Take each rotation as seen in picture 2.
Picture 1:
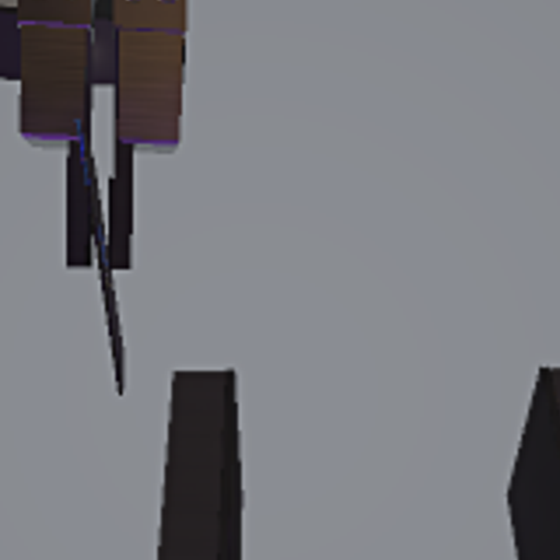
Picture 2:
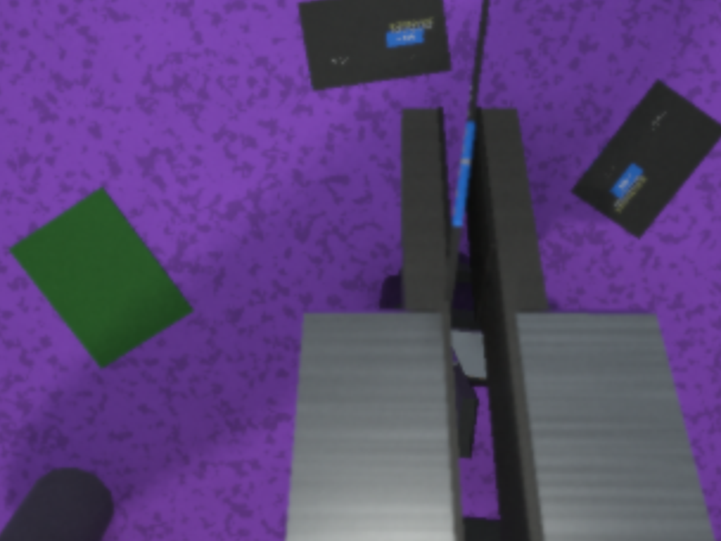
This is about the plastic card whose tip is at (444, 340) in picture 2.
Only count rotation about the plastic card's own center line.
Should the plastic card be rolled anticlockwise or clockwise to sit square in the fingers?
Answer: Anticlockwise
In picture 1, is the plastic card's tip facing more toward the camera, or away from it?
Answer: Toward
